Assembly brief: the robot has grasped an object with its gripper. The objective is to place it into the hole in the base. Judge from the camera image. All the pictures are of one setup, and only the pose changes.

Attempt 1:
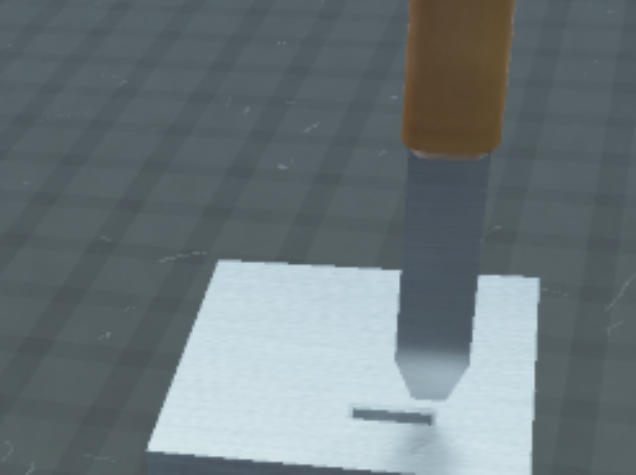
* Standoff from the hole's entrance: 3.5 mm

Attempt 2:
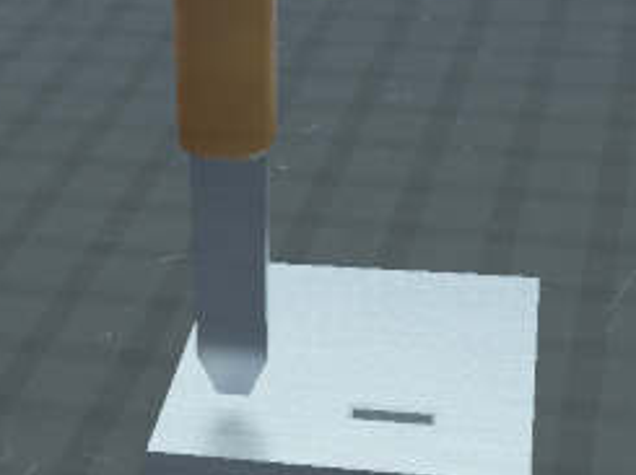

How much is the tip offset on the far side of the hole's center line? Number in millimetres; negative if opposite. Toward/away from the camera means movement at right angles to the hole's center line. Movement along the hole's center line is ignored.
2.2
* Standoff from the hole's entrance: 2.7 mm

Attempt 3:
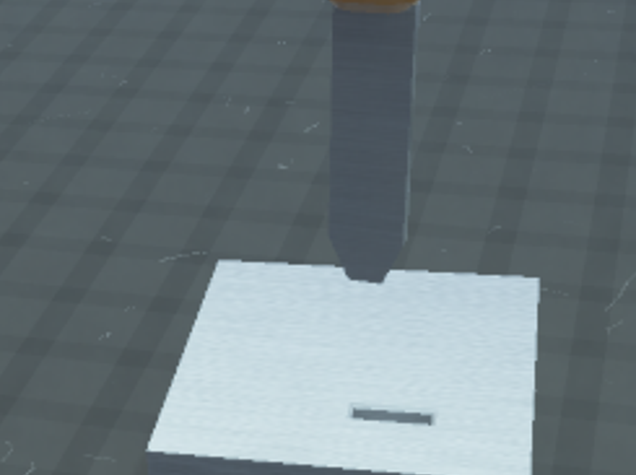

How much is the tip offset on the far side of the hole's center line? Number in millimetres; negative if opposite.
0.3
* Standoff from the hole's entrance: 26.6 mm

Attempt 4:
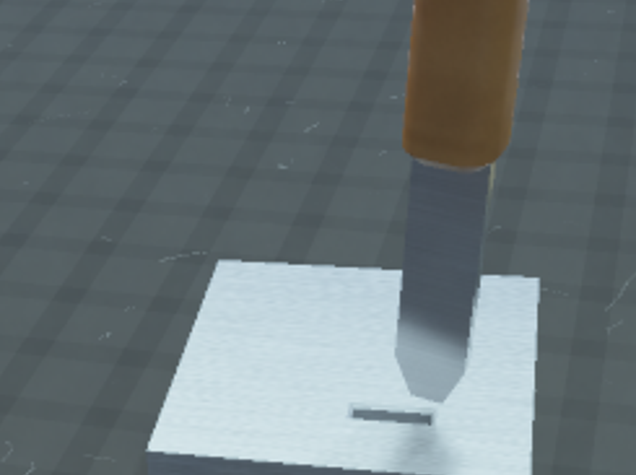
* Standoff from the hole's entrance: 3.7 mm

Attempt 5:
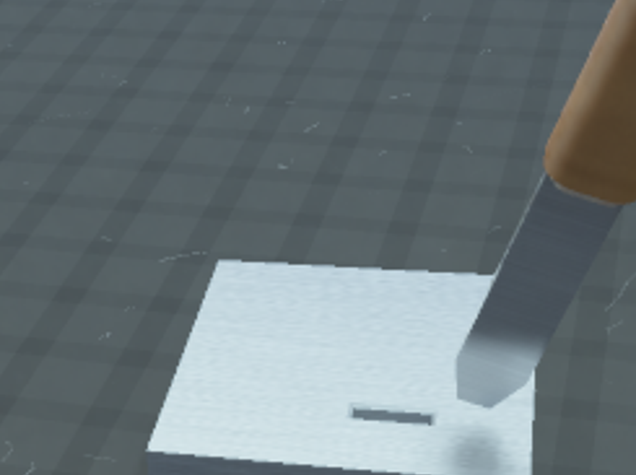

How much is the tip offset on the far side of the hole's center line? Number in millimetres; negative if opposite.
-0.3
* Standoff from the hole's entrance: 3.7 mm

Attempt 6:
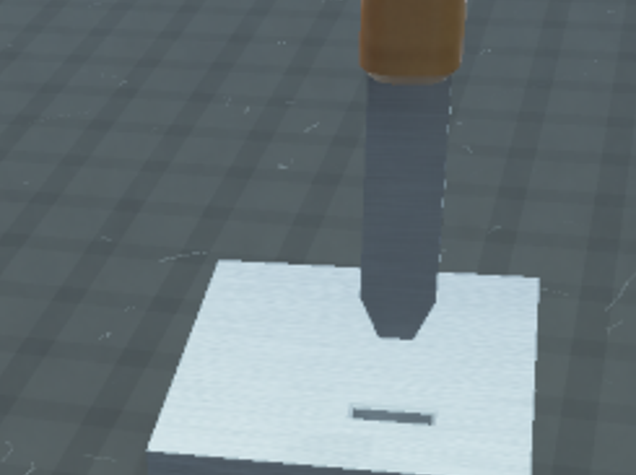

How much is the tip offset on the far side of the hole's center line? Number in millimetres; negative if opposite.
0.0
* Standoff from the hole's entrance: 15.8 mm

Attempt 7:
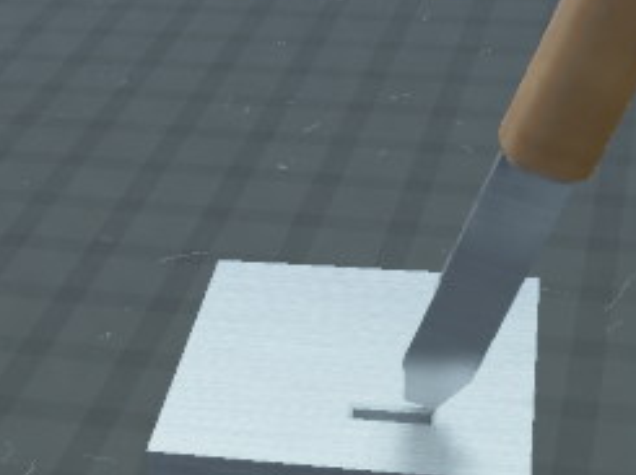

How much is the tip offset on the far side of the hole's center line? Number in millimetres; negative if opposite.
-0.2
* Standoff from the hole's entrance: 2.5 mm

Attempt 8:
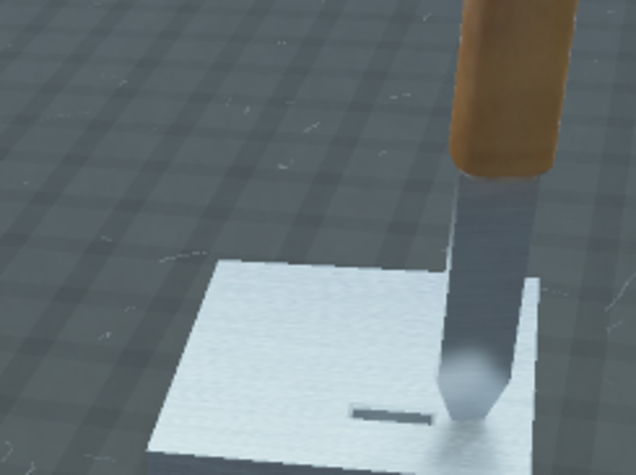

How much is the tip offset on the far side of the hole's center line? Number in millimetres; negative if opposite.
-0.5
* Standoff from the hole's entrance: 0.4 mm
